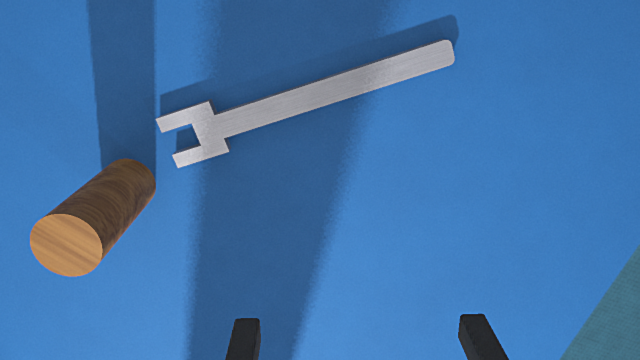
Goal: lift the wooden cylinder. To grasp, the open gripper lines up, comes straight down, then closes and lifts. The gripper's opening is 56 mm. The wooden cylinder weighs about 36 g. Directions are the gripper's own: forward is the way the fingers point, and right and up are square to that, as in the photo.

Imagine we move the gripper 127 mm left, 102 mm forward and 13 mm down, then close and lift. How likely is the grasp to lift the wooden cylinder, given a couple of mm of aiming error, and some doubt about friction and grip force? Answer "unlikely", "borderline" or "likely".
likely

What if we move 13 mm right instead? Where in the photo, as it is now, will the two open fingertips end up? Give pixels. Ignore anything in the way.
(305, 328) and (502, 324)

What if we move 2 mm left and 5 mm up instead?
(251, 314) and (452, 310)

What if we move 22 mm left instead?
(181, 331) and (379, 327)

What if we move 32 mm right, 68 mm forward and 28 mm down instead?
(354, 279) and (480, 277)
